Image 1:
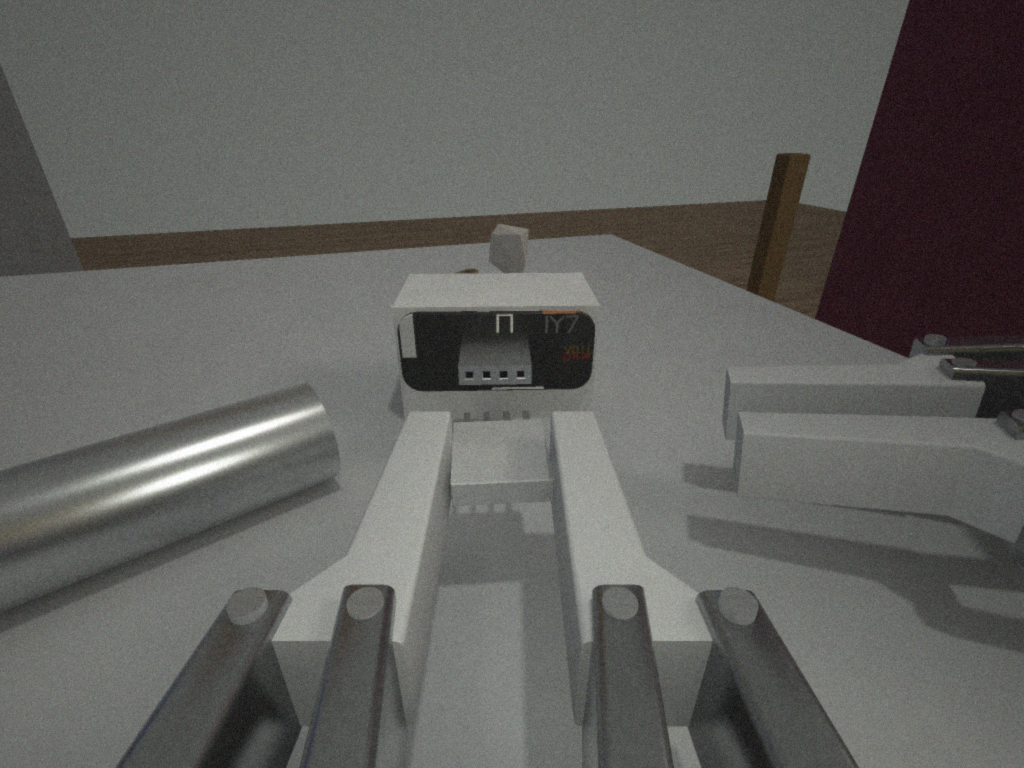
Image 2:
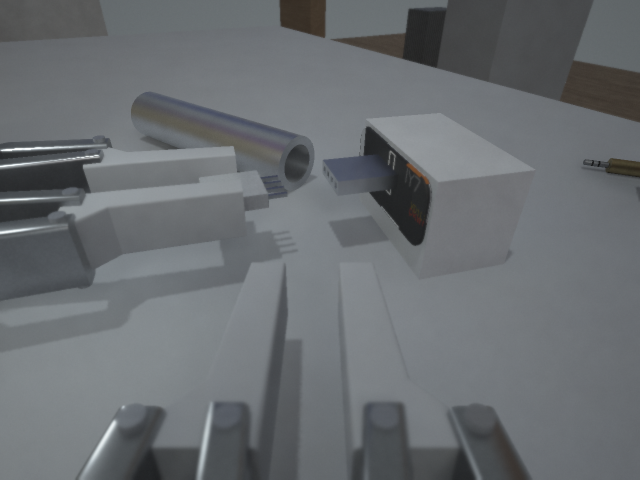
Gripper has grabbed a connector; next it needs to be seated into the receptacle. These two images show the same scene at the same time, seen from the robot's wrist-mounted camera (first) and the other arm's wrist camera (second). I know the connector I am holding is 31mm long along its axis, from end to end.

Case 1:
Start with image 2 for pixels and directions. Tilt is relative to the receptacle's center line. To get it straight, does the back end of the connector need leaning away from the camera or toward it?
Away from the camera
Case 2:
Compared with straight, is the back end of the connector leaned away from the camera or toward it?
Toward the camera
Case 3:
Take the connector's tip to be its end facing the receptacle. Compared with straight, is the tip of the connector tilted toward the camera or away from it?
The tip is tilted 2° away from the camera.
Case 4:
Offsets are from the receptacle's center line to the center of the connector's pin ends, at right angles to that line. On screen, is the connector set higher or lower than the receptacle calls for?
lower
